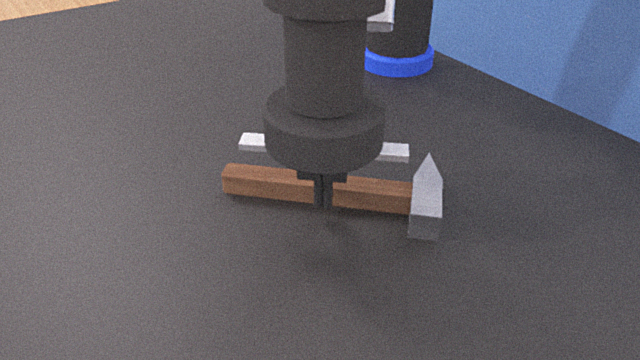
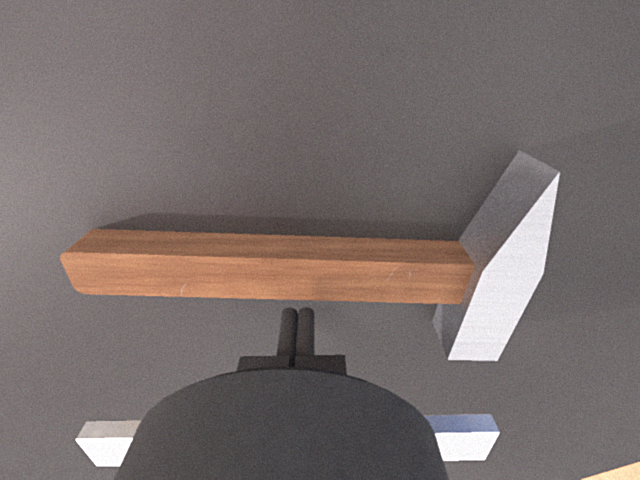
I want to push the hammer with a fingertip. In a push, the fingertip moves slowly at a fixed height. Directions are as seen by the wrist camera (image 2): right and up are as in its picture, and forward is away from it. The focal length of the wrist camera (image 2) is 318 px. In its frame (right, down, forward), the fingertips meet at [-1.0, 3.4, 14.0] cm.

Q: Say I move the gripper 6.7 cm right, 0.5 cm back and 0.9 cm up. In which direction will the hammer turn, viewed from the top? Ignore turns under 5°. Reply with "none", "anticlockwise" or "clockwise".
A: none
